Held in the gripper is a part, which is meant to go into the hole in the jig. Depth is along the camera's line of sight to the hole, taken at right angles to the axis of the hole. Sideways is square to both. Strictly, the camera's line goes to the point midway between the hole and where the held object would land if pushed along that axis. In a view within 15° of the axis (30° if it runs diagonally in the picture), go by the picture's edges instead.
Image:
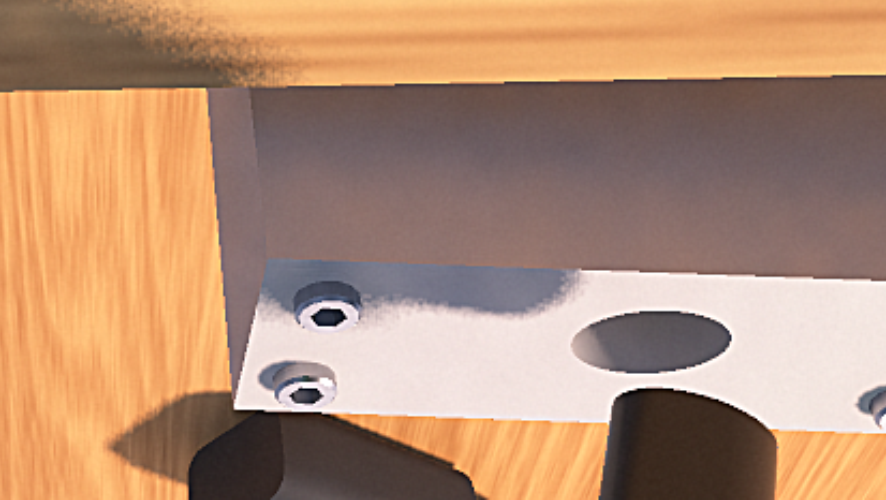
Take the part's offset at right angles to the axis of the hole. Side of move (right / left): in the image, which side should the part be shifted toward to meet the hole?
Left
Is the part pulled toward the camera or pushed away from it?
pulled
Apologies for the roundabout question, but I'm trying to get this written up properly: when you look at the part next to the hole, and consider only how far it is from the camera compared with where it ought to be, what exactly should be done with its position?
Move it farther from the camera
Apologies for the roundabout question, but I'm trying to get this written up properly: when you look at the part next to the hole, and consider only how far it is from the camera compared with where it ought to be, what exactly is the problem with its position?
It's too close to the camera
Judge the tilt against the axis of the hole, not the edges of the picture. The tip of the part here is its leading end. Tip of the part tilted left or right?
Right
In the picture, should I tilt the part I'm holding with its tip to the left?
Yes
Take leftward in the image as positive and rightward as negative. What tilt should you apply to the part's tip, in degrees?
18.0°
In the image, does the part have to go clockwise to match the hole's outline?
Yes.
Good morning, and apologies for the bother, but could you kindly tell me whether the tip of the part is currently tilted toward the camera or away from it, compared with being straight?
Away
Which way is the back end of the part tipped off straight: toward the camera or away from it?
The back end is tipped toward the camera.
